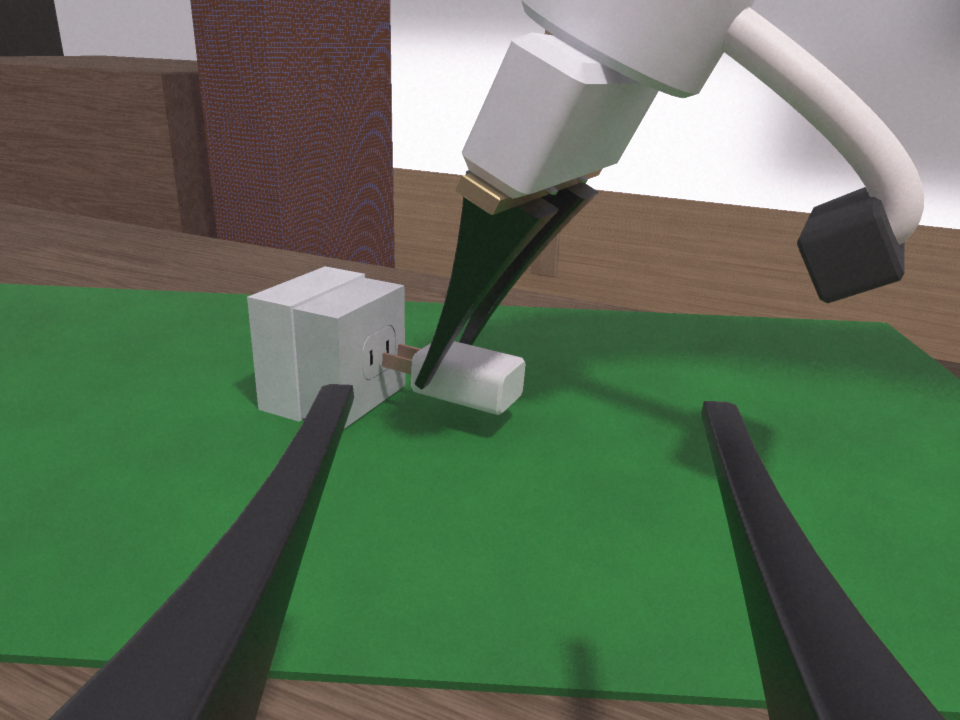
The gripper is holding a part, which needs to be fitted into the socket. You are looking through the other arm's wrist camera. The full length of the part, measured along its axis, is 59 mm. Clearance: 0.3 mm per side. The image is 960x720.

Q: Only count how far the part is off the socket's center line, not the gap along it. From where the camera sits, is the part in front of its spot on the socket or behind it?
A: behind
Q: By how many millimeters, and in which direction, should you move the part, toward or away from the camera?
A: 4.5 mm toward the camera
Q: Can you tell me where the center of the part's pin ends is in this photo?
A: (390, 354)
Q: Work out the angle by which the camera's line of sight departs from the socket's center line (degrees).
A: 59°
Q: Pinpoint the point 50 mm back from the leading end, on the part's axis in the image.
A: (493, 381)
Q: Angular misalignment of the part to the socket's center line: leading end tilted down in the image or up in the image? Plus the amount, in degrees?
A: up, 1°
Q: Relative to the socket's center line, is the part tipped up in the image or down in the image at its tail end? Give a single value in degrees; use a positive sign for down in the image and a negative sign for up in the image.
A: 1
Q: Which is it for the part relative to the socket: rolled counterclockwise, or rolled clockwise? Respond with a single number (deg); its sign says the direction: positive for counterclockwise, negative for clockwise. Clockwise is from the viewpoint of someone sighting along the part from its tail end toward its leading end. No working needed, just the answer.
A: -2
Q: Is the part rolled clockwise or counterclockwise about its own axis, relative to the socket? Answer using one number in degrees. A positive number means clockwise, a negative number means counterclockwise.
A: 2
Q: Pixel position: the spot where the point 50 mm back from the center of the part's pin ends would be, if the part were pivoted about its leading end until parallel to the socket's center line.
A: (493, 378)
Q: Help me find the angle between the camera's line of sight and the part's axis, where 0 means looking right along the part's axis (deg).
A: 61°
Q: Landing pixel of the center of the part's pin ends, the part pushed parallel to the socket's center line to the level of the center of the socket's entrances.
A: (384, 353)
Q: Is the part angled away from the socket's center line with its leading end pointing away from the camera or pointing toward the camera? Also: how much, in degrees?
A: toward, 2°
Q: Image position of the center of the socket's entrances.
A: (379, 352)
